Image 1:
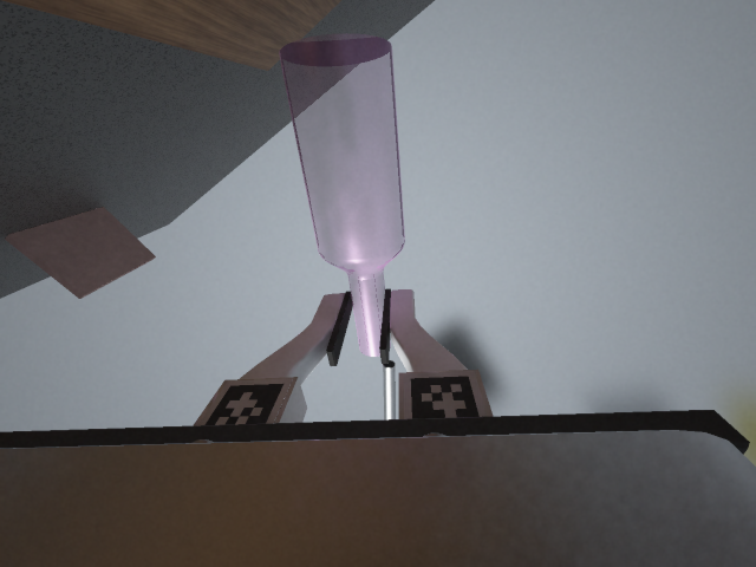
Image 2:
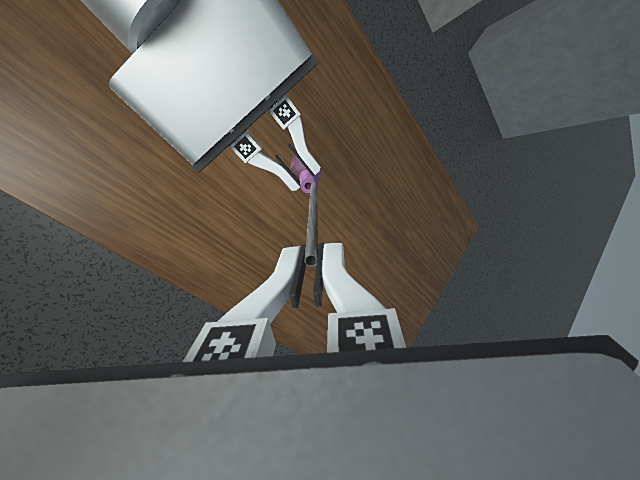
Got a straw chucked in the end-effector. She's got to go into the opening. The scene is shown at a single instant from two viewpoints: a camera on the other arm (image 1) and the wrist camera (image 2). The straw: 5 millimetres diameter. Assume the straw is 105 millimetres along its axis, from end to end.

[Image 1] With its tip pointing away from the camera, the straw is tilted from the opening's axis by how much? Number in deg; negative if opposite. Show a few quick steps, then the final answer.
Tip at [389, 364]
20 mm back along its center line: [389, 402]
If it were straight, that would be at [393, 401]
The difference has a component of 1.4 px towards the camera
At about 1.86 px/mm, that's 1.4 / 1.86 = 0.8 mm
Its rear end leans asin(0.8 / 20) = 2° that way, so its tip points away from the camera
Answer: 2

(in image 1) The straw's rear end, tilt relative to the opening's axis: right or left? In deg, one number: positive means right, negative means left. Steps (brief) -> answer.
Tip at [389, 364]
20 mm back along its center line: [389, 402]
If it were straight, that would be at [393, 401]
The difference has a component of 3.8 px left
At about 2.37 px/mm, that's 3.8 / 2.37 = 1.6 mm
Its rear end leans asin(1.6 / 20) = 5° that way, so its tip points right
Answer: -5

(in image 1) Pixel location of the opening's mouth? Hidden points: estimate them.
[375, 347]

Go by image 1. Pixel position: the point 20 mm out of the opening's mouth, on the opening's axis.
[380, 386]

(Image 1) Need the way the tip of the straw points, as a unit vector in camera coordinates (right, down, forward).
[-0.01, -0.93, -0.38]

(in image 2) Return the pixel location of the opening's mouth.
[308, 185]

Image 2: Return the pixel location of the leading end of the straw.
[314, 186]

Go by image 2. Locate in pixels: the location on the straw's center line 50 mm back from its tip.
[313, 209]

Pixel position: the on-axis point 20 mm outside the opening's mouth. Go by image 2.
[309, 193]

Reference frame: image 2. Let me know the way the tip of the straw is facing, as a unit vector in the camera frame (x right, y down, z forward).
[-0.05, -0.45, 0.89]

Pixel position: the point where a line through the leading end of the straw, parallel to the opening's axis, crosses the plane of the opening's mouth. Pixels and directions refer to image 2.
[313, 183]

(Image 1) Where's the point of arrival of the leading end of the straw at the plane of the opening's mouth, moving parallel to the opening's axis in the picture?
[386, 345]
